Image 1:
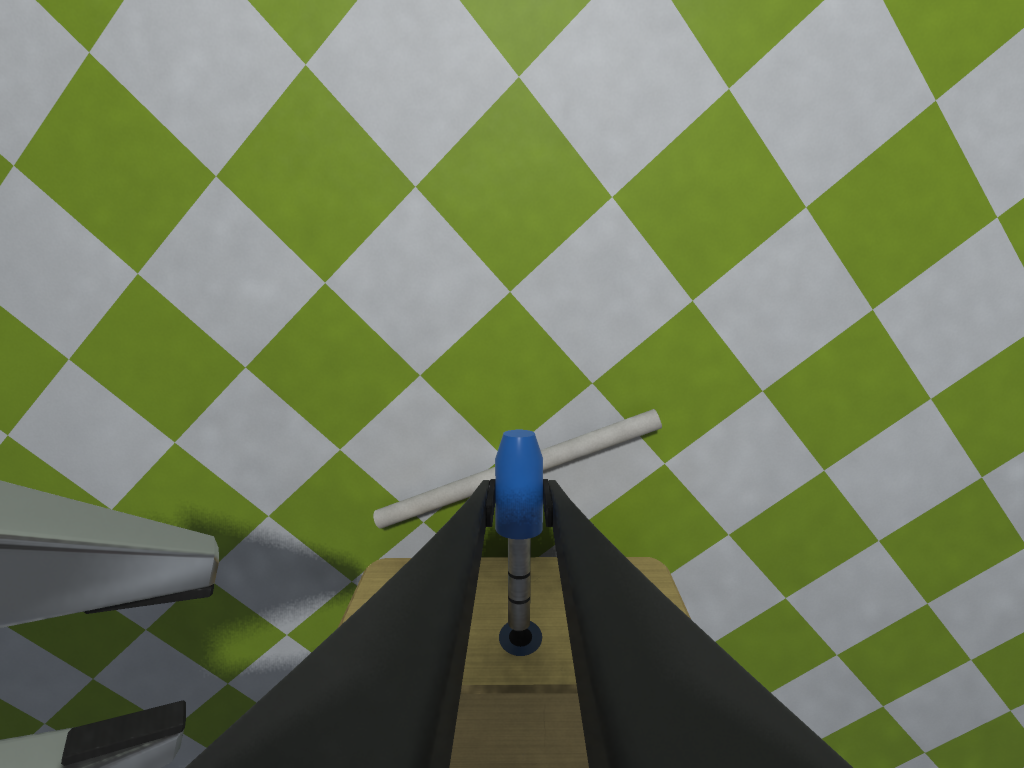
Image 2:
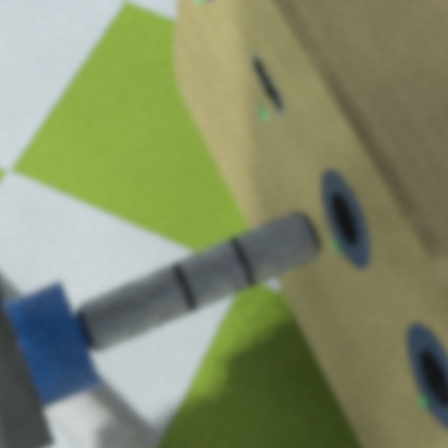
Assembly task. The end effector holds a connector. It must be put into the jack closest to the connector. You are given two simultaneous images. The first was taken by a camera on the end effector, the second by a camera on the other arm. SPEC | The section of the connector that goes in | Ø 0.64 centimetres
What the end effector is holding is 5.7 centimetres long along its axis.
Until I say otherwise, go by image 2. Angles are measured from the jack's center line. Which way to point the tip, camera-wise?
Away from the camera.
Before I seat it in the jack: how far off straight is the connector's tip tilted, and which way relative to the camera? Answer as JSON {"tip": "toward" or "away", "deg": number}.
{"tip": "toward", "deg": 9.5}
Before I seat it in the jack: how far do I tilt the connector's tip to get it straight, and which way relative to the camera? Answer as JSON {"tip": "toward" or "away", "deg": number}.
{"tip": "away", "deg": 9.5}
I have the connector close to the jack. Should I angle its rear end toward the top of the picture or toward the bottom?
Top
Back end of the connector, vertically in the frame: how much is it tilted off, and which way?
4.4°, down
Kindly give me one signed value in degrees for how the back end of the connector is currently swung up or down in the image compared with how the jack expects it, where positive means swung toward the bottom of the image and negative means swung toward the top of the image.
+4.4°
